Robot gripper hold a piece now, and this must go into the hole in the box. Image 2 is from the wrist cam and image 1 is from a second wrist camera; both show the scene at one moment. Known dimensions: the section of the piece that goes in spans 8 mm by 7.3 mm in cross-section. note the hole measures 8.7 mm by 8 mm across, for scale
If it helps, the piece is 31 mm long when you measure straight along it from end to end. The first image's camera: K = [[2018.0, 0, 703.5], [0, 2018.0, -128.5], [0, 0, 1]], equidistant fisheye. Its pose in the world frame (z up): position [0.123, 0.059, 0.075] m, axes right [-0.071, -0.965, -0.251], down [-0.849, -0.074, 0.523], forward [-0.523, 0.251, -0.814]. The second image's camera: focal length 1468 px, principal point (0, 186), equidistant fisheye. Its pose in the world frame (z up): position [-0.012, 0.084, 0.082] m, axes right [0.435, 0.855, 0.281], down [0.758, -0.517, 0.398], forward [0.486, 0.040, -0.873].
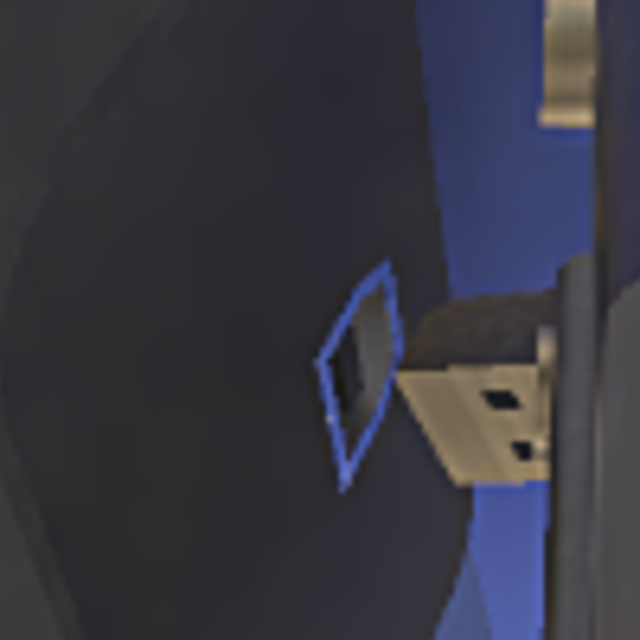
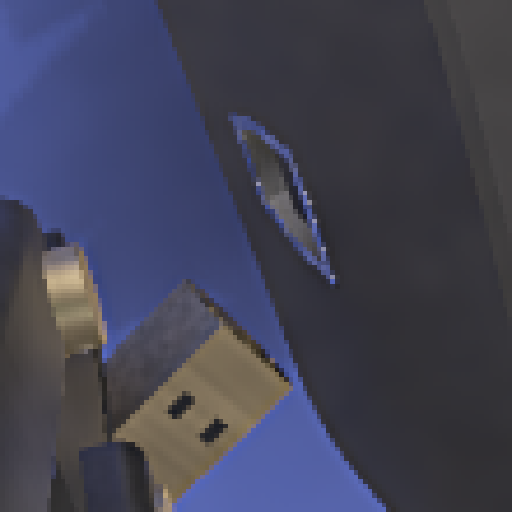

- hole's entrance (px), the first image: (363, 365)
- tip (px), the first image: (446, 382)
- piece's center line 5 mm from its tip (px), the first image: (527, 377)
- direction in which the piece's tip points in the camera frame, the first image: [-0.90, 0.18, 0.40]
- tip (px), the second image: (236, 325)
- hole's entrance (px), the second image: (279, 189)
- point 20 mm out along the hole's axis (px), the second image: (11, 335)
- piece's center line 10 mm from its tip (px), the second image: (127, 434)
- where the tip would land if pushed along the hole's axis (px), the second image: (328, 273)
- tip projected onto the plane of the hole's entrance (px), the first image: (324, 356)

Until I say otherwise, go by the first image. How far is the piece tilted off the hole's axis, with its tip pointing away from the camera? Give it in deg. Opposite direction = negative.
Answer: 16

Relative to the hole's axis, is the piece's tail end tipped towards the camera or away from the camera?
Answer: towards

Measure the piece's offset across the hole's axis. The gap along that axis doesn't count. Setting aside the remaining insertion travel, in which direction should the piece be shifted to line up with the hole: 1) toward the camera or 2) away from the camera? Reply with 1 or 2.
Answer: 2

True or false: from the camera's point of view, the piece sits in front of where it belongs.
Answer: True

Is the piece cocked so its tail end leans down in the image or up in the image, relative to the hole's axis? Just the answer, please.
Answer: up

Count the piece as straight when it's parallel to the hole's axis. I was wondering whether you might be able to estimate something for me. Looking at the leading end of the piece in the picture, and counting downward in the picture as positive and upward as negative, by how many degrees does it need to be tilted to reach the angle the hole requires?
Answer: -13°

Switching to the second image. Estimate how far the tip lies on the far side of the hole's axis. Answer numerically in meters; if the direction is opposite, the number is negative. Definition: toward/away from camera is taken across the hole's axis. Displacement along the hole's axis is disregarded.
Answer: -0.0005
